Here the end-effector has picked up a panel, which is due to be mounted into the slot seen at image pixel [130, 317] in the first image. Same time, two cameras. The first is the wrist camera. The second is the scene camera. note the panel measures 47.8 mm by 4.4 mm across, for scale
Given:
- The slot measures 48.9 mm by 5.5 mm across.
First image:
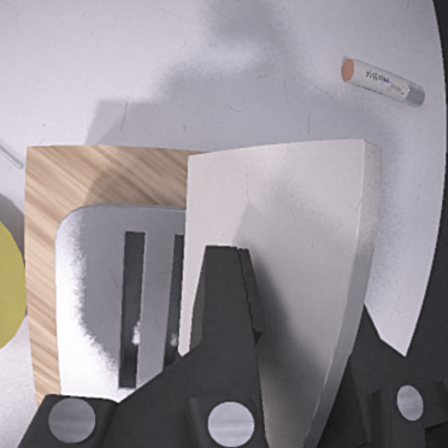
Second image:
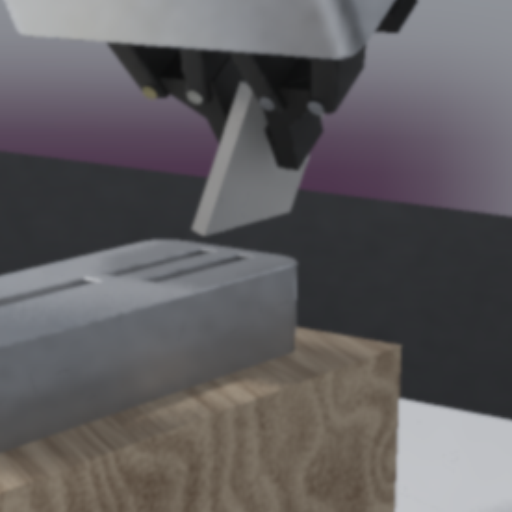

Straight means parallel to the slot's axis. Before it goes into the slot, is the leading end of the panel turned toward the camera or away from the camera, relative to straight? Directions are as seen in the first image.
toward
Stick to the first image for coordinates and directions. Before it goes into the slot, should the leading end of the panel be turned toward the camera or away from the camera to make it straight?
away
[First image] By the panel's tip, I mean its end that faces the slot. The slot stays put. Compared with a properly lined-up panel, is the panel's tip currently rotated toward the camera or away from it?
The tip is rotated 2.0° toward the camera.
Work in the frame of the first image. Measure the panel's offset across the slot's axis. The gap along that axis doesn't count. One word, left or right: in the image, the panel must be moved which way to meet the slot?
left
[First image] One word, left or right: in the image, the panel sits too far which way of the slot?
right
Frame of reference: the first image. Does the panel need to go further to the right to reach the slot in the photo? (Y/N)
N
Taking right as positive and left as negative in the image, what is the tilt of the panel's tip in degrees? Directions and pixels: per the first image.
-19.3°
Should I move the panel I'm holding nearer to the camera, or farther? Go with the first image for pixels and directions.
I should move it farther.
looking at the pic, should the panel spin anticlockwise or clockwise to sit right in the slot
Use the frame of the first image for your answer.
clockwise
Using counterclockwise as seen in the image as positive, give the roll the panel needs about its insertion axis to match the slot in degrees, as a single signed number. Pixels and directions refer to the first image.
-2.2
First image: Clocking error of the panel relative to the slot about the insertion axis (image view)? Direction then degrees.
CCW 2.2 deg
